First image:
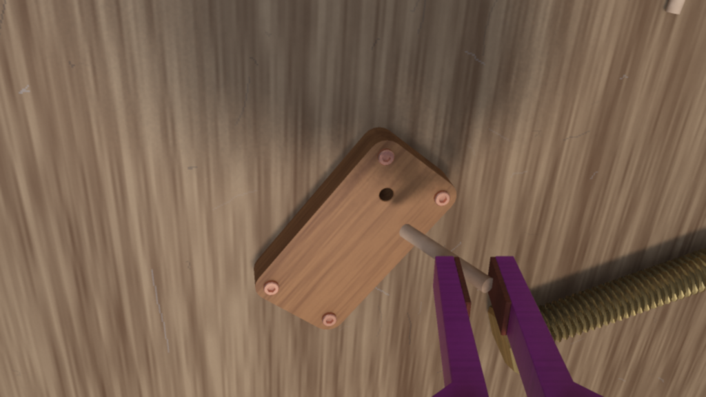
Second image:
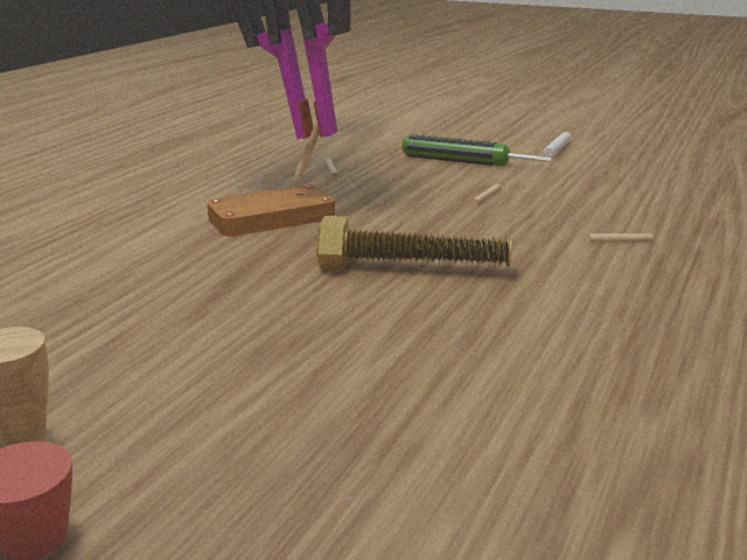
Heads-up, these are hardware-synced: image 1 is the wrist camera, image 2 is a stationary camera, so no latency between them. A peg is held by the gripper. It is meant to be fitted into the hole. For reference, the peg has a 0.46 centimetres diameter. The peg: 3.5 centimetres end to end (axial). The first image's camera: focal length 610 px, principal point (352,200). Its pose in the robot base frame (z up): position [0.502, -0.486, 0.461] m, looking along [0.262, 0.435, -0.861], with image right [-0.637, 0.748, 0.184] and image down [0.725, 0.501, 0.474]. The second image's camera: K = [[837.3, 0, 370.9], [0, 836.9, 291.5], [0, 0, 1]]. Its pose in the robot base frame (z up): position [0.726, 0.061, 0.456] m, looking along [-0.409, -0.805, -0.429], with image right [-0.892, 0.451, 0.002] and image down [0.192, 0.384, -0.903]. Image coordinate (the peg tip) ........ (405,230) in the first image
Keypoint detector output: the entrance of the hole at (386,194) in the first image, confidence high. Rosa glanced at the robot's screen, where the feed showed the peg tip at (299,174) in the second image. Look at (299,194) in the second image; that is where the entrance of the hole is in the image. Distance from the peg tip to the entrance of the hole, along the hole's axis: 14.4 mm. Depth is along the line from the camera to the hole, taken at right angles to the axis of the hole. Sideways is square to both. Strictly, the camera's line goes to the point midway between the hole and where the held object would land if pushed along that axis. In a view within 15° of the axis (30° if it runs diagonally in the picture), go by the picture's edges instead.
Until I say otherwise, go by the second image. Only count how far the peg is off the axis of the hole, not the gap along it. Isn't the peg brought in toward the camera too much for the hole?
Yes
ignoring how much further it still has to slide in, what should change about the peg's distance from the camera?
make it farther
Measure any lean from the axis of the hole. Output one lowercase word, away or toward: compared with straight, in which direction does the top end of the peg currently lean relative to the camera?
toward
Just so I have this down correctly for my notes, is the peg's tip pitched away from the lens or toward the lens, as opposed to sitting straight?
Away
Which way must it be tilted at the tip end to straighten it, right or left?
right
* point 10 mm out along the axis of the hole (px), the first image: (393,209)
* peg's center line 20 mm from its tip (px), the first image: (449,259)
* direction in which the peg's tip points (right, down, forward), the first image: [-0.57, -0.38, 0.73]
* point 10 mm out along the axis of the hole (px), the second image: (299,178)
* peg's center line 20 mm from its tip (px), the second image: (310,145)
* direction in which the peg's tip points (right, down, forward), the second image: [-0.38, 0.76, 0.52]
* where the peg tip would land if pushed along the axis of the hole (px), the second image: (299,197)
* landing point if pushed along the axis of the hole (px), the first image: (393,208)
